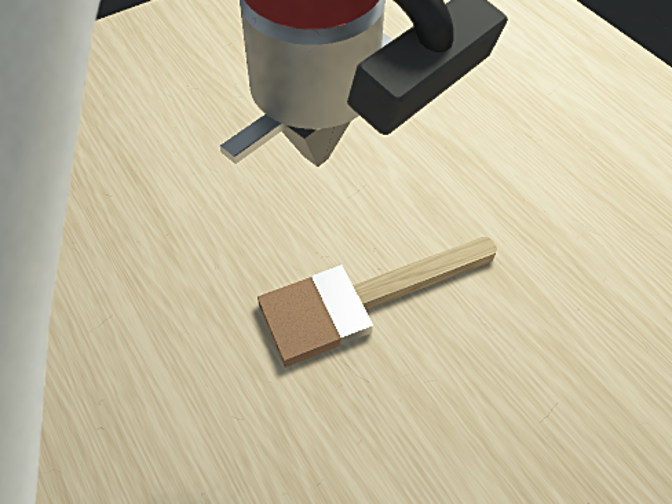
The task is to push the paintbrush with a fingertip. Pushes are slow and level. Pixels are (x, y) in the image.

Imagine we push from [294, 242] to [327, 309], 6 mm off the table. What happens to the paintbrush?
It slides, and turns counterclockwise by about 15° (seen from above).
